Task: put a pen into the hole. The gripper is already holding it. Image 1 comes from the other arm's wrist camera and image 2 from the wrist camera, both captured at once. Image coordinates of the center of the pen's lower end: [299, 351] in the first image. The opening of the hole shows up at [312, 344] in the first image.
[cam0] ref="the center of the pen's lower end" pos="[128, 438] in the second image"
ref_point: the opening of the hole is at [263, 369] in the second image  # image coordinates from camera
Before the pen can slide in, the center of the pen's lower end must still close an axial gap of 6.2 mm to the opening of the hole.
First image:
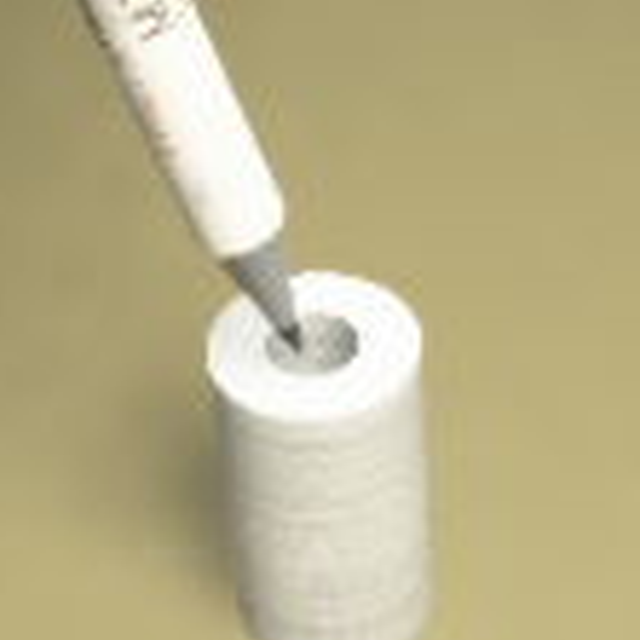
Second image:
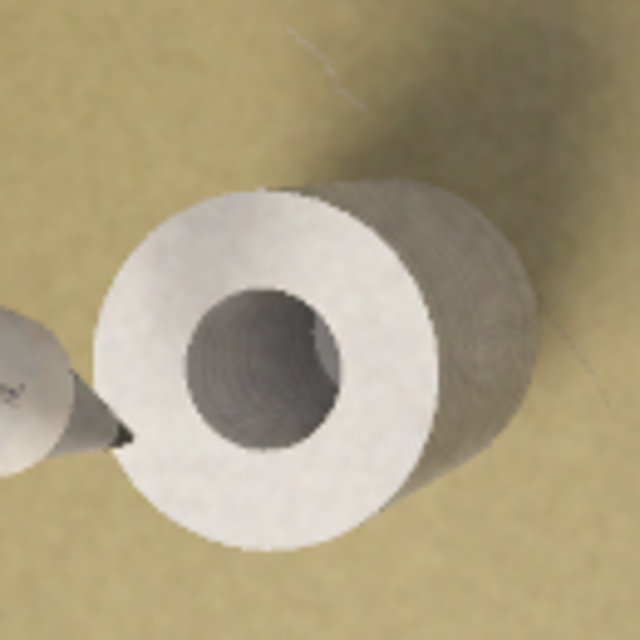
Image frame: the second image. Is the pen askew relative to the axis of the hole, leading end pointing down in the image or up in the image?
down
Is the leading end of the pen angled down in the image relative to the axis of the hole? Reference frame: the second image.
yes
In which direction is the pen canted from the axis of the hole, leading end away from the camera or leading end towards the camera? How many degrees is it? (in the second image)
towards, 4°
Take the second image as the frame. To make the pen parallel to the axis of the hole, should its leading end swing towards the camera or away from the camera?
away
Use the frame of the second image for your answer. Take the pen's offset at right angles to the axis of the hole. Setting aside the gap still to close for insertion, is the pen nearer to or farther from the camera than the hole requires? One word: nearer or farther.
farther
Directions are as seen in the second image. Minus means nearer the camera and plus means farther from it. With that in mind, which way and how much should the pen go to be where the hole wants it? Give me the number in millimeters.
-7.7 mm
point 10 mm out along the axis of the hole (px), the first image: [306, 270]
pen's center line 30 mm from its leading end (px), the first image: [190, 119]
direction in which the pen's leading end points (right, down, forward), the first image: [0.35, 0.74, 0.58]
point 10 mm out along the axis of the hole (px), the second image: [221, 382]
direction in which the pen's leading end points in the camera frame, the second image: [0.40, 0.30, 0.87]
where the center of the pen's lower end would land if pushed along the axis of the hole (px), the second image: [156, 428]
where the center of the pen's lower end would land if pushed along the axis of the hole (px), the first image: [303, 396]
